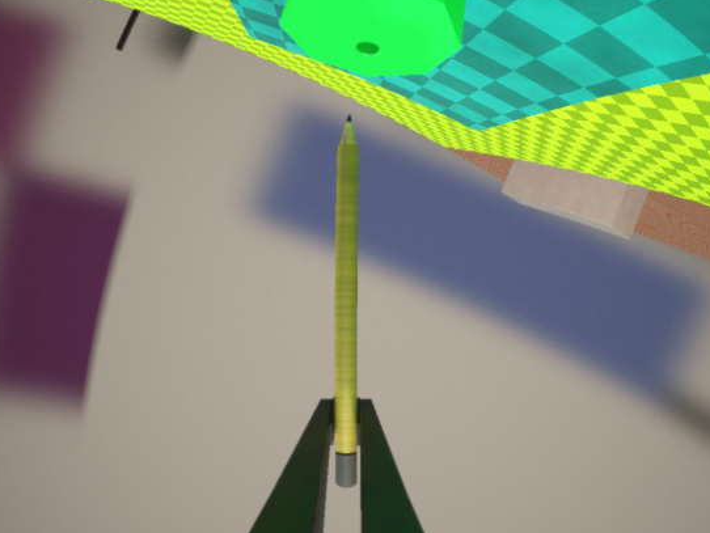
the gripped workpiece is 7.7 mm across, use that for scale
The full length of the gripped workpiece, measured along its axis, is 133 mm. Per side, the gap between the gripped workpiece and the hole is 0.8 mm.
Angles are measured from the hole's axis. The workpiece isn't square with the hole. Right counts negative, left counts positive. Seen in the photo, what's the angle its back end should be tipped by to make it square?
9°
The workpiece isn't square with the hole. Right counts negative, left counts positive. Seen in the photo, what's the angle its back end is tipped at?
-9°
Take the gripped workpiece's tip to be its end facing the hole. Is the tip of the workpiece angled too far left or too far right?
Too far left
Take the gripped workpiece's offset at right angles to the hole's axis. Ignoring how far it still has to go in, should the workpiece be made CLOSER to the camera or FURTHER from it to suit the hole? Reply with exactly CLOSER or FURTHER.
FURTHER
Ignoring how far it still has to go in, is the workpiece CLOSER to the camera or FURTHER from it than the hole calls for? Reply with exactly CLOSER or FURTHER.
CLOSER
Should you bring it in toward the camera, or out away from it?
Out away from it
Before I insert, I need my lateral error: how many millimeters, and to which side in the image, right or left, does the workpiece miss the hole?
1.9 mm, left
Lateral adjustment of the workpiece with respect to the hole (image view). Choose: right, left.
Right
